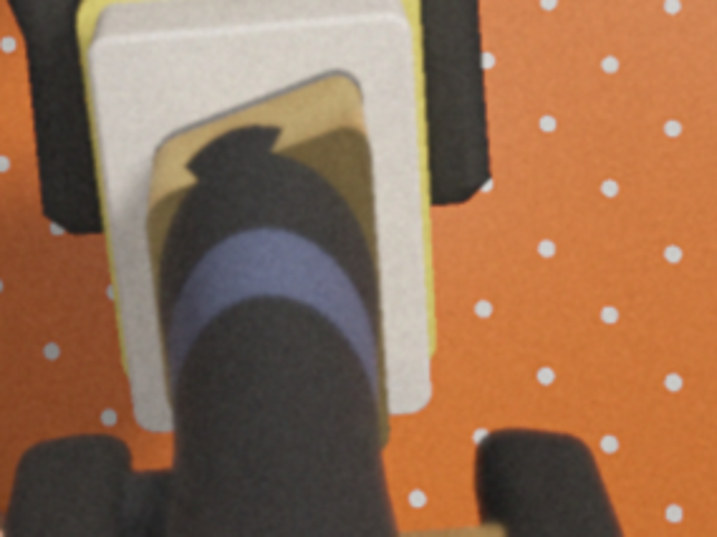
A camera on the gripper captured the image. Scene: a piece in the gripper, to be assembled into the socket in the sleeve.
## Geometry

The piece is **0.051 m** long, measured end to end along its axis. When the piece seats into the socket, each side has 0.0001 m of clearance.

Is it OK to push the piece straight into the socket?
Yes. It's lined up and straight, so slide it straight in.
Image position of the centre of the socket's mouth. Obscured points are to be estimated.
(266, 236)
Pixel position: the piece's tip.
(264, 237)
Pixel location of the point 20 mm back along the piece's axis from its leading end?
(274, 396)
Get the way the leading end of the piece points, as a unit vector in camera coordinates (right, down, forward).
[0.00, -0.31, 0.95]
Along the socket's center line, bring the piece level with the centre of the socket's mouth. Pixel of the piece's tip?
(264, 236)
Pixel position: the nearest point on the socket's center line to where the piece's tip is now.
(266, 237)
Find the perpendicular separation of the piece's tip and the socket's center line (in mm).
0.1
